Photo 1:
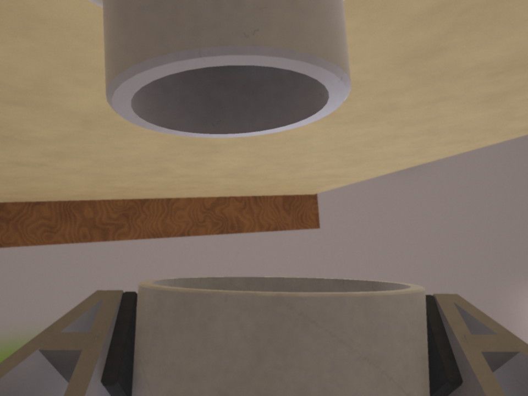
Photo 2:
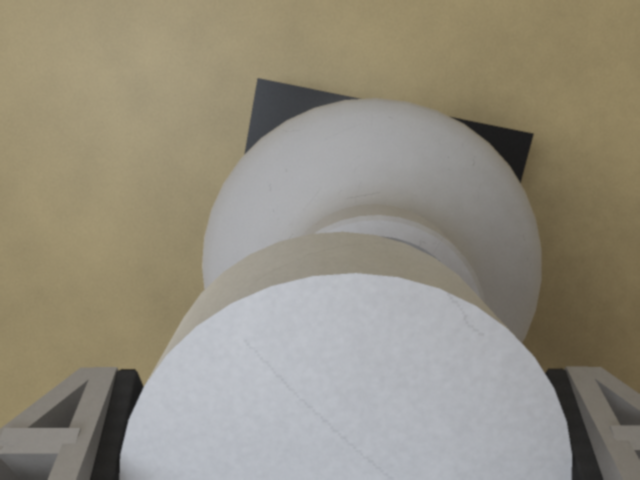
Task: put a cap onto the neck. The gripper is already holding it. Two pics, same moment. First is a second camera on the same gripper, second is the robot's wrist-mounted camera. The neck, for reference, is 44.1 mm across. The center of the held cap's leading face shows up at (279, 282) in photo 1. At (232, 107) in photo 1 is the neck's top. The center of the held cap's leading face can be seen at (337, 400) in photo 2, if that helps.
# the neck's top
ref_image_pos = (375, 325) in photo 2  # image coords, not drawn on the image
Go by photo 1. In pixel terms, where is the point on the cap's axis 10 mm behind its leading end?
(279, 339)
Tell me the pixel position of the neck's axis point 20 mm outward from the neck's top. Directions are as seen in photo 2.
(379, 366)
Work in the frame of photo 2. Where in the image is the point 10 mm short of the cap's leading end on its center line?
(342, 439)
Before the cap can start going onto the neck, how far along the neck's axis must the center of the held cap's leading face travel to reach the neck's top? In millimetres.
32.9 mm
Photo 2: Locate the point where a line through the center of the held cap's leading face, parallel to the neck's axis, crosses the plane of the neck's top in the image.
(341, 324)
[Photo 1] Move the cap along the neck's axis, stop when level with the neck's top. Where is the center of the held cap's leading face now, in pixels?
(267, 106)
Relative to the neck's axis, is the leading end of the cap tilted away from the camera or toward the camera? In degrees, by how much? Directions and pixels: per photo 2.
toward, 3 degrees
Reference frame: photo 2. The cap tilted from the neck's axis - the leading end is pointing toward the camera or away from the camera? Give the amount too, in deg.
toward, 3 degrees
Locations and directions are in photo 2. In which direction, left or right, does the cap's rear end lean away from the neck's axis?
right
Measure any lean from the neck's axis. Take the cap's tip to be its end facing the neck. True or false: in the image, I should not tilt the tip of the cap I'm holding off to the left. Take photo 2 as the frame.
True
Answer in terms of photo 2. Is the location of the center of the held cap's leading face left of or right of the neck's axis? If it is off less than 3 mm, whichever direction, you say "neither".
left
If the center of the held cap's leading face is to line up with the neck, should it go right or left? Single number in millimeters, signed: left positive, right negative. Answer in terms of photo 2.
-6.6
